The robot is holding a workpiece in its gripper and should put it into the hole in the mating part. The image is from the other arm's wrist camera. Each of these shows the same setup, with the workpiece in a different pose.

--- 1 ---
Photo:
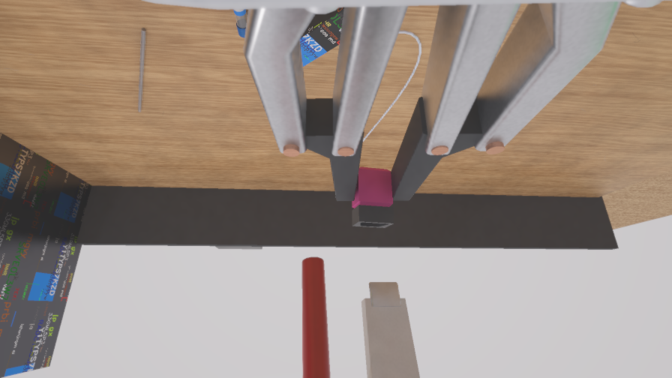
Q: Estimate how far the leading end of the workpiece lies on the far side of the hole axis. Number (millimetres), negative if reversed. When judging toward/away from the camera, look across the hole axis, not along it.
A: -3.7
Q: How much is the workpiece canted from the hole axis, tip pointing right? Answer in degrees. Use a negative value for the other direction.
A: -5
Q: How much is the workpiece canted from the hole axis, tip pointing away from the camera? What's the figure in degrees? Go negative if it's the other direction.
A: 15
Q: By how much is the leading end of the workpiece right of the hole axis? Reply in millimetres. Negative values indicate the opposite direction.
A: 2.6
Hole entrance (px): (372, 224)
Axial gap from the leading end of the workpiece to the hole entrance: 23.8 mm

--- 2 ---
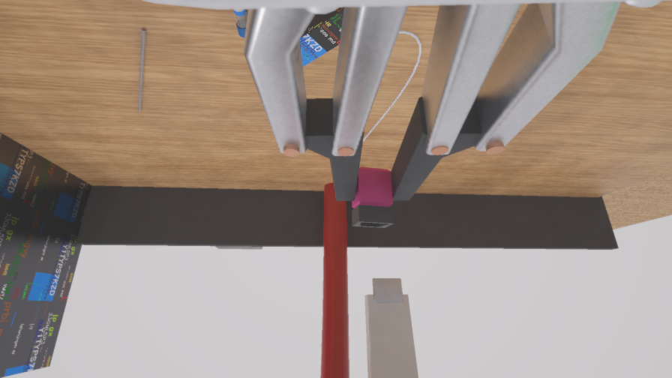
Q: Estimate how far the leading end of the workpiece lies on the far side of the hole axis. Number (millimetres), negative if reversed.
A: -2.0
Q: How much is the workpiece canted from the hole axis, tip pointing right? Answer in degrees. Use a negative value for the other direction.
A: -3
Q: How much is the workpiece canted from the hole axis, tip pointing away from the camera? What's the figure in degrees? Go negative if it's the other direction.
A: 7
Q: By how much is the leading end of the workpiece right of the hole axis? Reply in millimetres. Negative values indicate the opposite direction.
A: 4.2
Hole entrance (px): (372, 224)
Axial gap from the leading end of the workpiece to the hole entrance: 21.9 mm

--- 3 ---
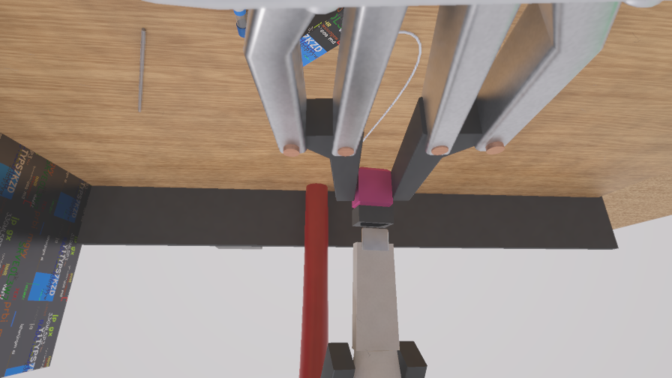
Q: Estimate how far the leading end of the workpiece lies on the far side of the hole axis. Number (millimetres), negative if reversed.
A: 0.0
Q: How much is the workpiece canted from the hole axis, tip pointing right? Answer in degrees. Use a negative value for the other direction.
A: 0
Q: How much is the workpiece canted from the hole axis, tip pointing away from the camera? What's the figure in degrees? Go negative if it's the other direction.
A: 0
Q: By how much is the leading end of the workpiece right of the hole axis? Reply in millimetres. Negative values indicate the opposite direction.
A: 0.0
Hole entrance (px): (372, 224)
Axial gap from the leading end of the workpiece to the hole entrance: 2.1 mm

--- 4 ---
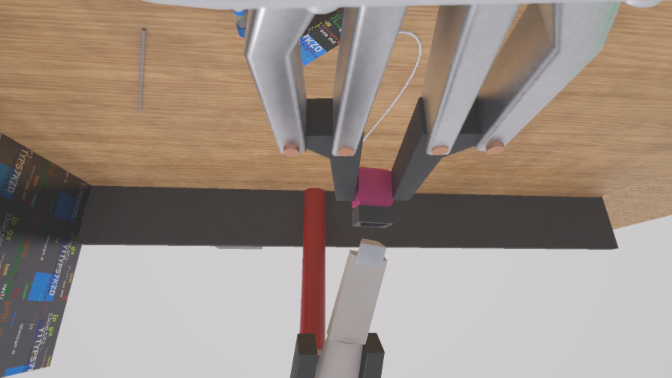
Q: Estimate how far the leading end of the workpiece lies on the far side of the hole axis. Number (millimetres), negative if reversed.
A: 2.4
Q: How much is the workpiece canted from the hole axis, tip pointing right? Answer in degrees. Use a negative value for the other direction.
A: 16
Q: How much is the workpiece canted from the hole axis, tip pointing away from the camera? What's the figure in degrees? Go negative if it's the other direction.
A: -25
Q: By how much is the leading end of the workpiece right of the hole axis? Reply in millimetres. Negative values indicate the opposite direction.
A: -0.4
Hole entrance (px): (372, 224)
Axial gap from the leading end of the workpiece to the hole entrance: 7.0 mm

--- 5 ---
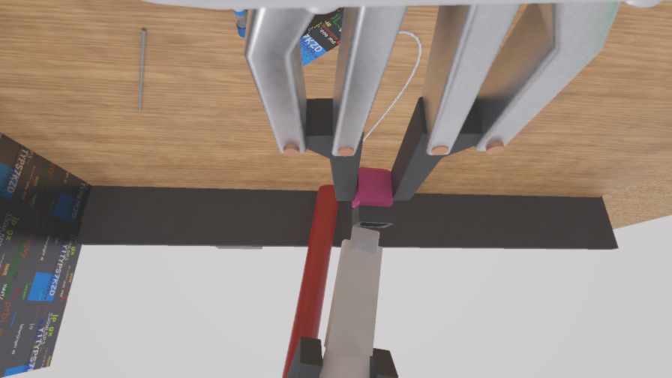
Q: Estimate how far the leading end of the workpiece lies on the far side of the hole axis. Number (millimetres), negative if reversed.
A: -2.8
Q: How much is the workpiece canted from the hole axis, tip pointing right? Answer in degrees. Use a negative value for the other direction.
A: 9
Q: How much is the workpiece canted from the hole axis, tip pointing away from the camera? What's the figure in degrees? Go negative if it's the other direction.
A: 4
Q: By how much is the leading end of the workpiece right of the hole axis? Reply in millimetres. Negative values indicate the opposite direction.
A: -3.5
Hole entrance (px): (372, 224)
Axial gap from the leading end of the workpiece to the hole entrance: 2.7 mm

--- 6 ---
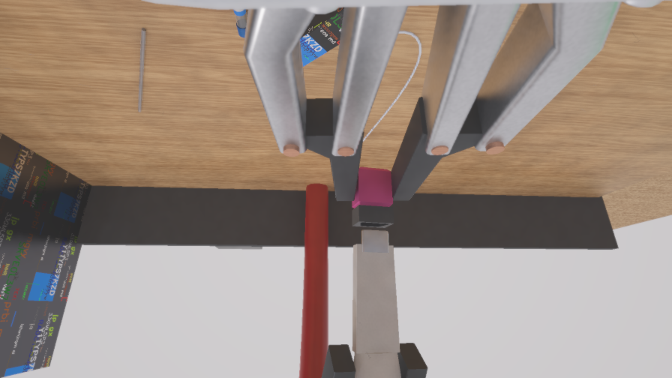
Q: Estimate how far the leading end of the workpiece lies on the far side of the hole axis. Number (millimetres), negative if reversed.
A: 0.0
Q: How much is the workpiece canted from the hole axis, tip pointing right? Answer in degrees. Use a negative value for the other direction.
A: 0
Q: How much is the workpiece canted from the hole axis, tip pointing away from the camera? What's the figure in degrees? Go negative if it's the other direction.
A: 0
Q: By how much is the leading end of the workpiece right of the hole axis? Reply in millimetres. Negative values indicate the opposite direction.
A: 0.0
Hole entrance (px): (372, 224)
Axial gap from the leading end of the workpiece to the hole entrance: 2.8 mm

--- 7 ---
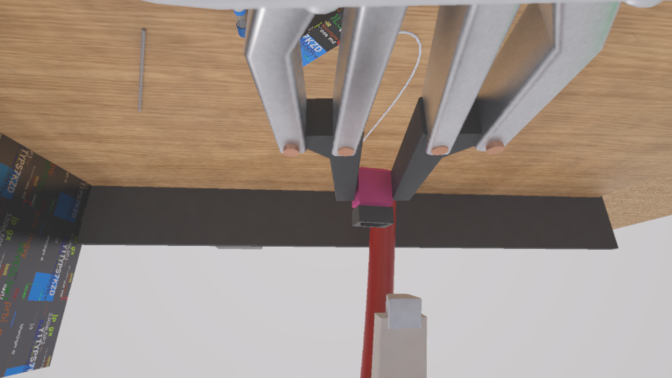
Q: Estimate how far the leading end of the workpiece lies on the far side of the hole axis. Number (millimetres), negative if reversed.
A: -23.0
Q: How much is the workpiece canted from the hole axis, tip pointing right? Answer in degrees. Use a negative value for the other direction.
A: 4
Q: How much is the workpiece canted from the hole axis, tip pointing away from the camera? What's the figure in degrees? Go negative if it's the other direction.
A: -12
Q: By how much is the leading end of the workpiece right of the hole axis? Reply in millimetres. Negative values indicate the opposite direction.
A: 9.2
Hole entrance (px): (372, 224)
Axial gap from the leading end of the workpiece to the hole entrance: 27.5 mm

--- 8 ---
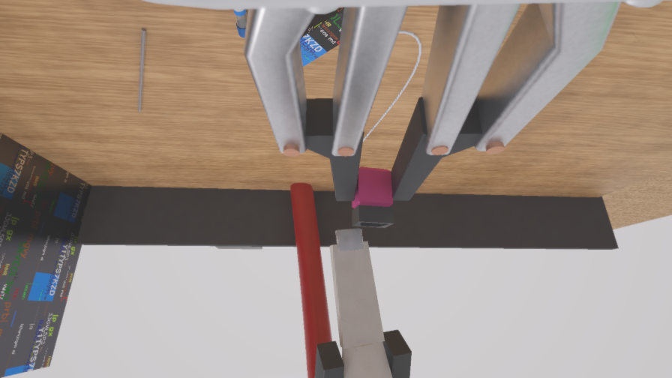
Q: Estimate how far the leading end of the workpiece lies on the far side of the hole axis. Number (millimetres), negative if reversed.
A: 3.4
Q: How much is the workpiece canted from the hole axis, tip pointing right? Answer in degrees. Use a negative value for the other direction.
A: -8
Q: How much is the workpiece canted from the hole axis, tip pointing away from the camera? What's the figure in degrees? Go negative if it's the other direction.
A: -3
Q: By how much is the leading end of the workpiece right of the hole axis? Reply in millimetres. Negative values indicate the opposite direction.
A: -10.9
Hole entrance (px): (372, 224)
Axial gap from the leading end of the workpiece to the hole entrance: 1.6 mm
